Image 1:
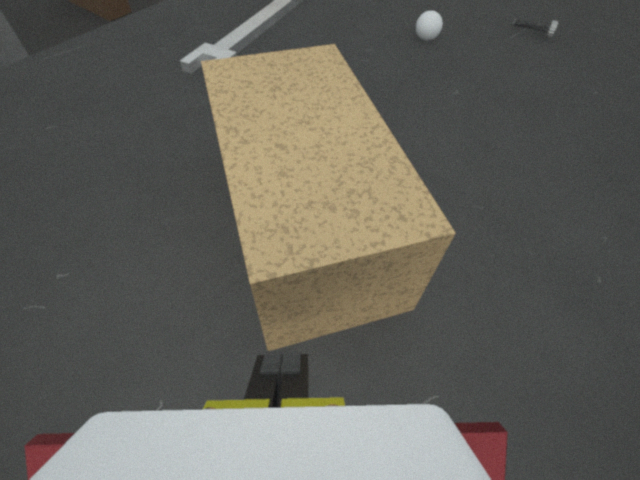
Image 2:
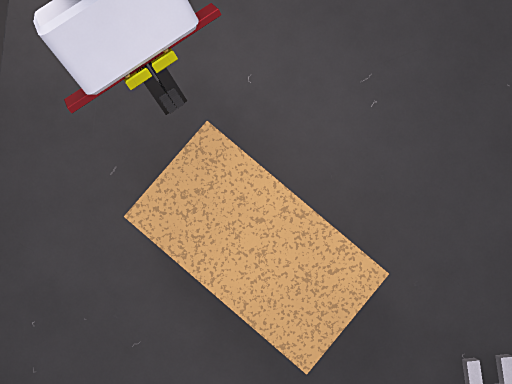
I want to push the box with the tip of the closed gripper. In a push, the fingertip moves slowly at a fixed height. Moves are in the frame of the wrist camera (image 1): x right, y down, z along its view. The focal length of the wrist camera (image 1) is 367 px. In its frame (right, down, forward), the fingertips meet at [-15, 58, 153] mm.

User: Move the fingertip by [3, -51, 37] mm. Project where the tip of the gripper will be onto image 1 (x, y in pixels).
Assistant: [295, 252]

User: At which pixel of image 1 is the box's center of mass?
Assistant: [304, 182]

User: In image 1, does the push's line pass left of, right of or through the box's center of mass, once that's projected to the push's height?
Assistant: Through it

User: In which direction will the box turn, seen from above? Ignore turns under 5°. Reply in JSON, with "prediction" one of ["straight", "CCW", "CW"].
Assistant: {"prediction": "straight"}
